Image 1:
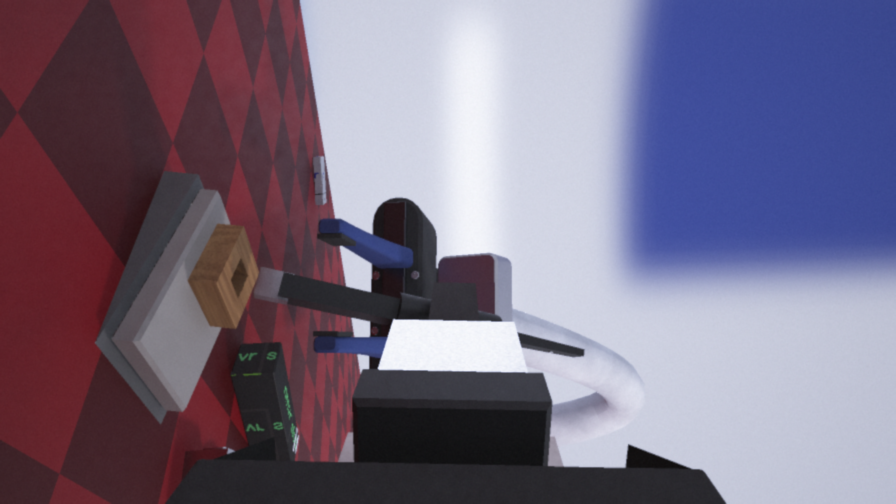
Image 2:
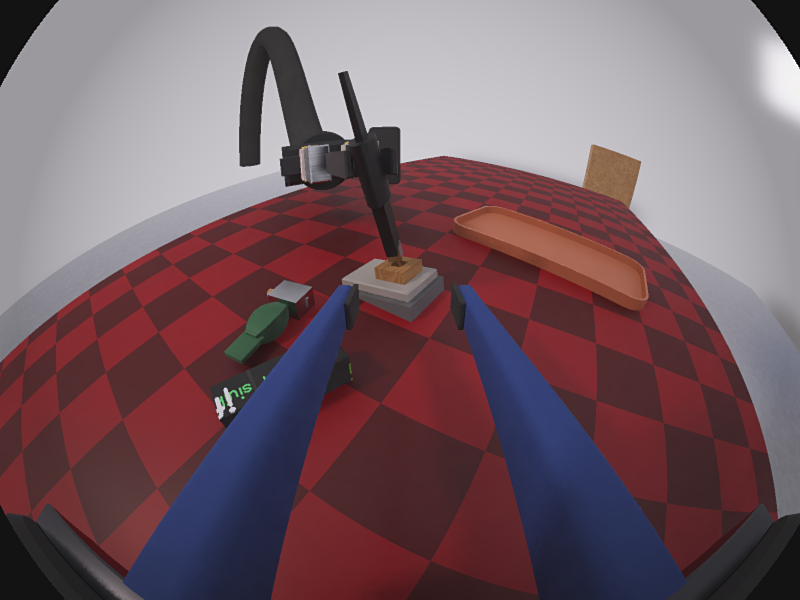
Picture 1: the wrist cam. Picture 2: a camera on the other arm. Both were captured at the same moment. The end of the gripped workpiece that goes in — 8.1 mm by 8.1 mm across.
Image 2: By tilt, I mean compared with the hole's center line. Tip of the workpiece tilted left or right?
Right

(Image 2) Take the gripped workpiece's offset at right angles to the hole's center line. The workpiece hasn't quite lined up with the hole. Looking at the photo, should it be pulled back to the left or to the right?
It should be pulled back to the right.

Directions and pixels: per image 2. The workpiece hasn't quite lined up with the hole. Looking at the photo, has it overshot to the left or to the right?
It has overshot to the left.

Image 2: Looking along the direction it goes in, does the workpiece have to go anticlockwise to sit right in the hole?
No

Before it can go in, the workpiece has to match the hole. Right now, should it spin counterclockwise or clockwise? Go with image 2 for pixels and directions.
clockwise

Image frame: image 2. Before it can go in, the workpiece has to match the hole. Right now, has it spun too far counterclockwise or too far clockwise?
counterclockwise

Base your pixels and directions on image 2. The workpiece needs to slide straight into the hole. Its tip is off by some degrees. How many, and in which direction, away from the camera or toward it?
17 degrees, away from the camera.

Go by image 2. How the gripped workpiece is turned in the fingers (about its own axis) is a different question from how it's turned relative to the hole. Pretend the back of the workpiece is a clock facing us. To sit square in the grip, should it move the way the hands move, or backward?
It should move backward, 28°.

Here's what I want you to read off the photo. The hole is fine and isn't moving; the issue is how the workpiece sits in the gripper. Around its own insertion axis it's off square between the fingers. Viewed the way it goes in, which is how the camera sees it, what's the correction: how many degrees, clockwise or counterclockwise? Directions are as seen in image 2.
28 degrees counterclockwise

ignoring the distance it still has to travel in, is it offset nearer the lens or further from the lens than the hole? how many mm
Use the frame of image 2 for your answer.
nearer the lens, 1.4 mm

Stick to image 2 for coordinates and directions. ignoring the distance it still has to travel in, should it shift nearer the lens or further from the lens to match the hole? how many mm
further from the lens, 1.4 mm

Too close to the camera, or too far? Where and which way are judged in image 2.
Too close.
